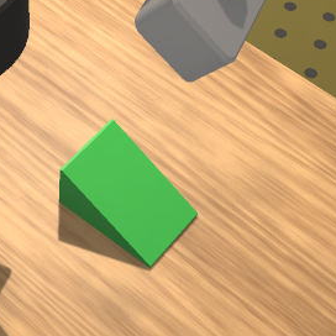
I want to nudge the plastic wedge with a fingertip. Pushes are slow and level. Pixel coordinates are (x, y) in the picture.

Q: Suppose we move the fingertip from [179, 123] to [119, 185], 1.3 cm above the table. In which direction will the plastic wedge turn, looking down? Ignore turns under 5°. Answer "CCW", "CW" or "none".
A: none
